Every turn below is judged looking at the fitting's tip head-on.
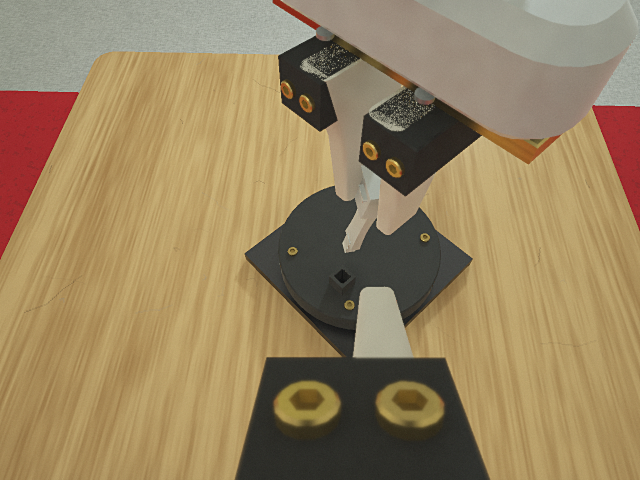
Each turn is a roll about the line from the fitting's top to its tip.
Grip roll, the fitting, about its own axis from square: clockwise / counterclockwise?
Counterclockwise
